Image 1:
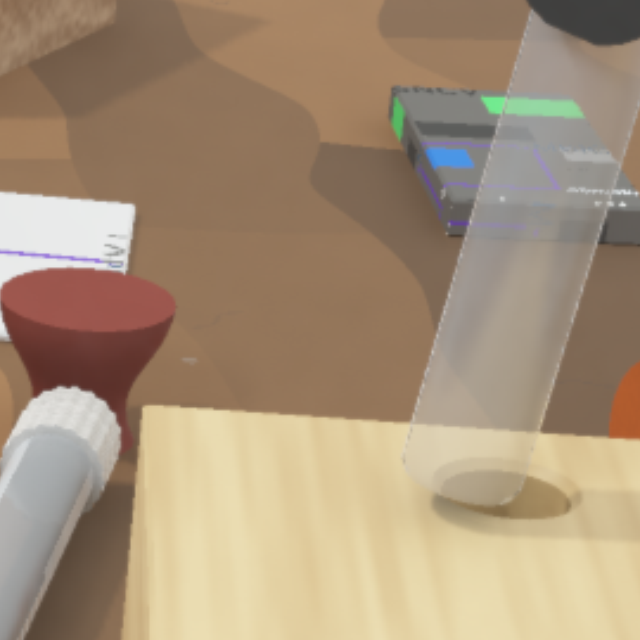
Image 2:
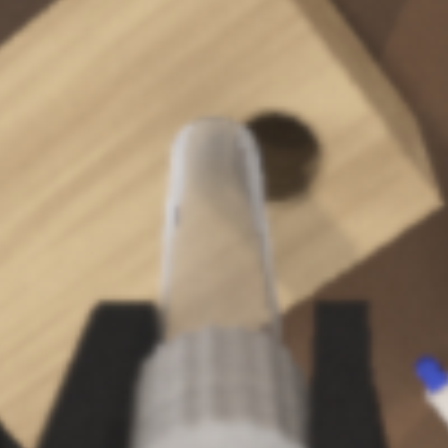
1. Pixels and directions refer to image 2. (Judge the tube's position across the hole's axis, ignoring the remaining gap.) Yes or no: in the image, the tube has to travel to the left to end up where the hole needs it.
No
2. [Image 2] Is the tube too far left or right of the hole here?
left
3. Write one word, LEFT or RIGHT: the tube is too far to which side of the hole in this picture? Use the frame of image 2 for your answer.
LEFT
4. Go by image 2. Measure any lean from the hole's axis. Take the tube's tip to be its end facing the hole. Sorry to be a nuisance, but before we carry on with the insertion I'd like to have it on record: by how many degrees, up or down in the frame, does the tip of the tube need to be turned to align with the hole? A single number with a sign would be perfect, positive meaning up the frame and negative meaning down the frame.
-6°
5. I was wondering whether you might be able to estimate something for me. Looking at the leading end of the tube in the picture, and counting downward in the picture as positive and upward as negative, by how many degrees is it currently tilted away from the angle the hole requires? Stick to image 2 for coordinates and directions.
-6°
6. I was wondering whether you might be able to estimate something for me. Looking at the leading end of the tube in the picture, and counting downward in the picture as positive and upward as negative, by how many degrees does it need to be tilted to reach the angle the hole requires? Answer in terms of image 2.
+6°
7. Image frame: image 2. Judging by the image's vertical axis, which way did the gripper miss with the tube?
Up
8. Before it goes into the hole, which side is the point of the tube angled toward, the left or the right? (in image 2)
It's angled toward the left.
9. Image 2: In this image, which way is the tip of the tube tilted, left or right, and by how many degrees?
Left, 7 degrees
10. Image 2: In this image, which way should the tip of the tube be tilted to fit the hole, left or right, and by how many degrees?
Right, 7 degrees
